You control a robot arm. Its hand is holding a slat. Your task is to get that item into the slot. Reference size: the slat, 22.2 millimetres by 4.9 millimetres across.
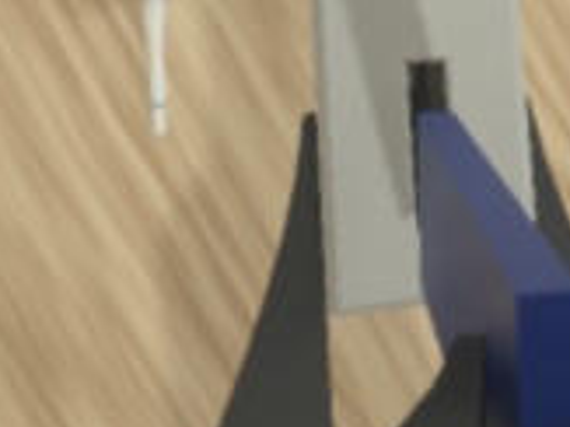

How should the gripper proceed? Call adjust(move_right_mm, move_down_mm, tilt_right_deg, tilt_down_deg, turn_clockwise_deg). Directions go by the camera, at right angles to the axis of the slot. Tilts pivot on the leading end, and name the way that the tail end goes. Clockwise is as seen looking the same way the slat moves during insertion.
adjust(0.4, -4.7, 0, 0, -3)
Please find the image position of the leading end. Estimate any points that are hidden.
(437, 198)
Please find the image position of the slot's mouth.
(430, 144)
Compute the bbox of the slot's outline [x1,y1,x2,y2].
[406, 60, 456, 230]
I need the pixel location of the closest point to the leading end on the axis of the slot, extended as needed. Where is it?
(440, 161)
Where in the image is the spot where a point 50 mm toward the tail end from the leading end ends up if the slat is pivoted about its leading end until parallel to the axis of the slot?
(494, 324)
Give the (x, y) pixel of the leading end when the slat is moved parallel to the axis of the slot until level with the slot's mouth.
(428, 178)
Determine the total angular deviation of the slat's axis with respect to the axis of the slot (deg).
0 degrees
